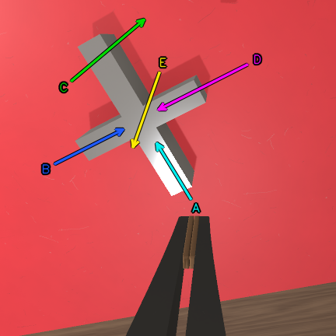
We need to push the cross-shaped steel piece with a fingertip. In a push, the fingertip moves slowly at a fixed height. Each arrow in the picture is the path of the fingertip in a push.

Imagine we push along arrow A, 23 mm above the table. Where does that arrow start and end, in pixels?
From (190, 199) to (156, 143)

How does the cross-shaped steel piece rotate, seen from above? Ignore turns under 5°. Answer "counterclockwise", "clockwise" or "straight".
straight
